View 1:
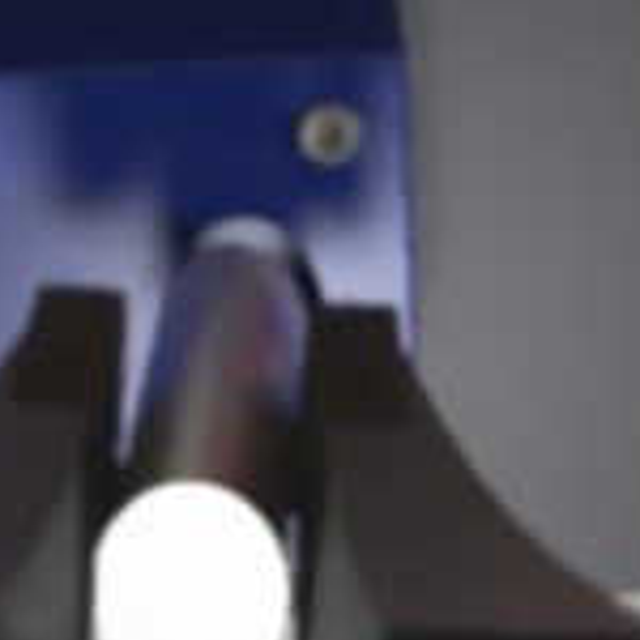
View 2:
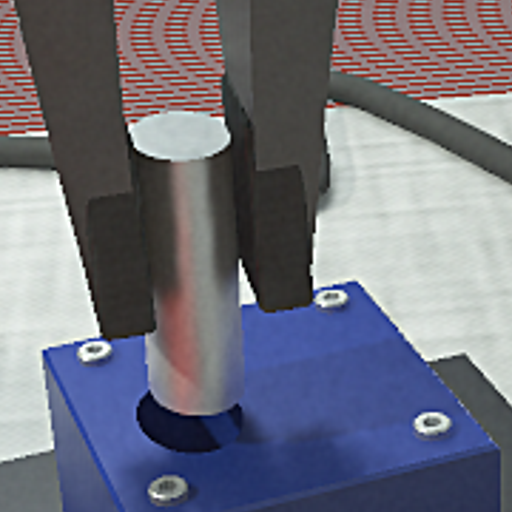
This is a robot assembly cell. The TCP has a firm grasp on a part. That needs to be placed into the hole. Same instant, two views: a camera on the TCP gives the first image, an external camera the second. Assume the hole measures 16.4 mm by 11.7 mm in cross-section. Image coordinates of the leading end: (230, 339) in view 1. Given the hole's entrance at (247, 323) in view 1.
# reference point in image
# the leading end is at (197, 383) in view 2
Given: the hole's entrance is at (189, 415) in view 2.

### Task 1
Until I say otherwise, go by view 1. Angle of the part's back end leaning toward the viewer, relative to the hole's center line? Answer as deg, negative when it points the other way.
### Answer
-3
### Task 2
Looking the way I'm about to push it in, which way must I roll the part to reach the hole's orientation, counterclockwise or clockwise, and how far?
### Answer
Counterclockwise, 7°.
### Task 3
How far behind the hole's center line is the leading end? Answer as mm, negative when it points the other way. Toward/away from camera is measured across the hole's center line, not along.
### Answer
-1
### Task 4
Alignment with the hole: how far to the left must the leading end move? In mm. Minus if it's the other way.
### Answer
-1
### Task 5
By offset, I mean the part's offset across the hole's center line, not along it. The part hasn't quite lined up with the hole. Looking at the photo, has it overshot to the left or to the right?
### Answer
It has overshot to the left.
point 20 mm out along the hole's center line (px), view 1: (235, 466)
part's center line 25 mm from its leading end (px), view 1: (196, 552)
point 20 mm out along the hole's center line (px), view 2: (173, 256)
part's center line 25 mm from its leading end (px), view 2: (182, 173)
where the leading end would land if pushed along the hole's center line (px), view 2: (200, 418)
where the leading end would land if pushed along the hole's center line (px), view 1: (233, 310)
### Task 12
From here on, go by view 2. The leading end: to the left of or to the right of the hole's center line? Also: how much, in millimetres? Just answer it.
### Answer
right, 1 mm
